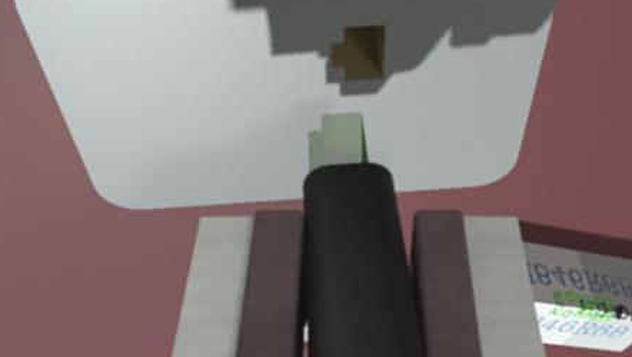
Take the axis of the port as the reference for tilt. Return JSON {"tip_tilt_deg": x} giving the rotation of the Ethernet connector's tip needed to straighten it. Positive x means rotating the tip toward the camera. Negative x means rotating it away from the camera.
{"tip_tilt_deg": 6}
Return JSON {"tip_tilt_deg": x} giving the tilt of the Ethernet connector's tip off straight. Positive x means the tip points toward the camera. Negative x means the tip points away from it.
{"tip_tilt_deg": -6}
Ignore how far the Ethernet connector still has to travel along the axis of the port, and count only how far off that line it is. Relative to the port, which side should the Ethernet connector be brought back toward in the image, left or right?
Right
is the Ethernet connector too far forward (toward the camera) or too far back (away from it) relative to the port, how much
too far back, 8.5 mm
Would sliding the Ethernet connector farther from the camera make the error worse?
Yes
